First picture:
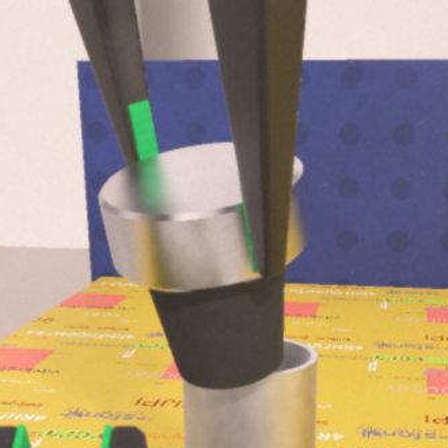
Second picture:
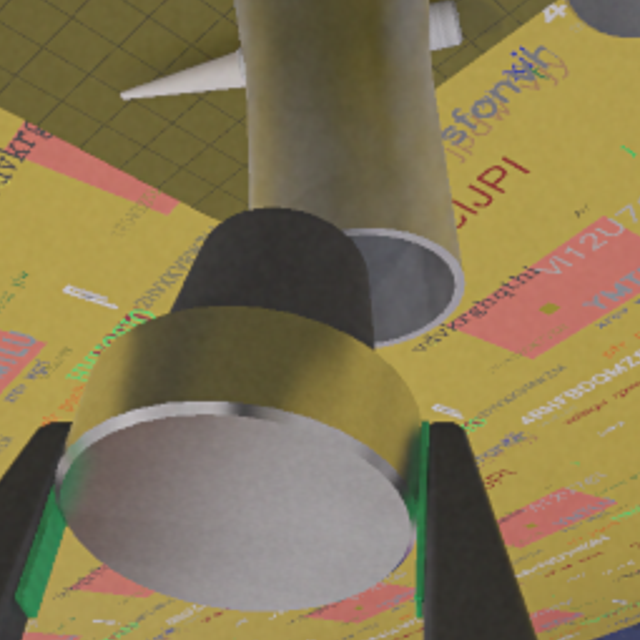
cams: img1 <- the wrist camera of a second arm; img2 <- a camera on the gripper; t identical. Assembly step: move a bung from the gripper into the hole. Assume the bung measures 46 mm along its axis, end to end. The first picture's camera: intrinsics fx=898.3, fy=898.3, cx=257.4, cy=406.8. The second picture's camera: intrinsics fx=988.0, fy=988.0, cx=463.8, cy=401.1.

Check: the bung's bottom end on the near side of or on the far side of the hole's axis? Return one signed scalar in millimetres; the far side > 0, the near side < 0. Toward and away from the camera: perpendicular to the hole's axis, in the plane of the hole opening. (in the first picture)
-15.8
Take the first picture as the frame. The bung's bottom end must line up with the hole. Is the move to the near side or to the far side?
far side
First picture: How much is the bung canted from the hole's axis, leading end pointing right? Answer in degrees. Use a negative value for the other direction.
+7.4
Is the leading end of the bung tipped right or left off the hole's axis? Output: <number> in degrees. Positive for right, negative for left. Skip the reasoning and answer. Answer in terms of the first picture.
+7.4
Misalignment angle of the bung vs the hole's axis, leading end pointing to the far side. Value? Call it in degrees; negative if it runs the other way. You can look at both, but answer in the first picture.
+13.3
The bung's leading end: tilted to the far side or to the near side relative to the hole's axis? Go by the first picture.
far side
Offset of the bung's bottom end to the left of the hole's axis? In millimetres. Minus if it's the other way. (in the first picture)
+4.8
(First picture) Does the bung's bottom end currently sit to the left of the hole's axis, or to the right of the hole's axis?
left
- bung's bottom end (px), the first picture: (230, 360)
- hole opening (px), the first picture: (249, 354)
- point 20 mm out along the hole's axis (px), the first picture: (249, 278)
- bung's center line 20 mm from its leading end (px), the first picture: (218, 285)
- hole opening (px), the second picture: (360, 294)
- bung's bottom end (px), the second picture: (284, 275)
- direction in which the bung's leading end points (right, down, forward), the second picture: [0.00, -0.75, 0.66]
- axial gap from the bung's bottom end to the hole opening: 3.5 mm
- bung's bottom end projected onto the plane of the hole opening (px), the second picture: (283, 256)
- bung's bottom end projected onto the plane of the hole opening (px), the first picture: (230, 374)
